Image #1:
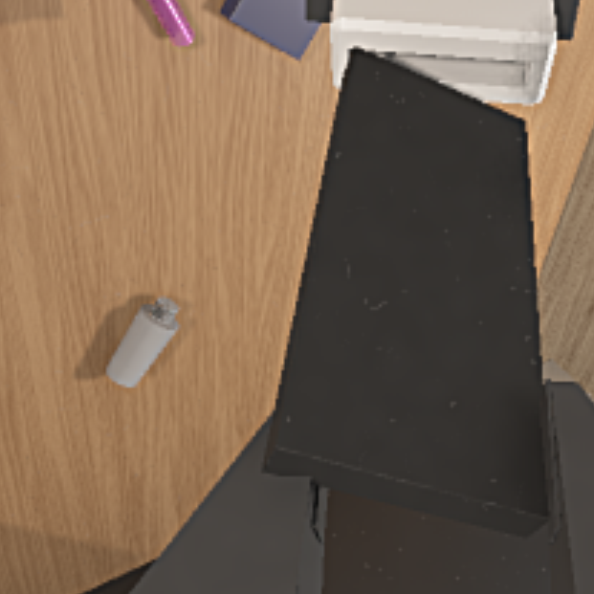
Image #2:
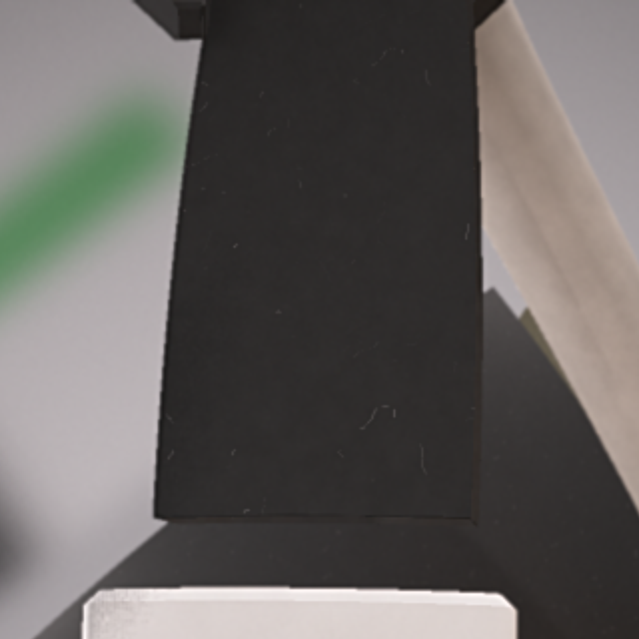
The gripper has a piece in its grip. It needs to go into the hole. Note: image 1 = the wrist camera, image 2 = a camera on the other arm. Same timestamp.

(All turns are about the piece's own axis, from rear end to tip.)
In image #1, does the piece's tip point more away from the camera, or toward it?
Away

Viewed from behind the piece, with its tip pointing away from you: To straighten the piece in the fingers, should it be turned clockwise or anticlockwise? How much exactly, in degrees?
Anticlockwise, 25.0°

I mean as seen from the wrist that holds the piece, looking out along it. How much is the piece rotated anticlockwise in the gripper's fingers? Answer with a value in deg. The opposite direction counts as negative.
-25.0
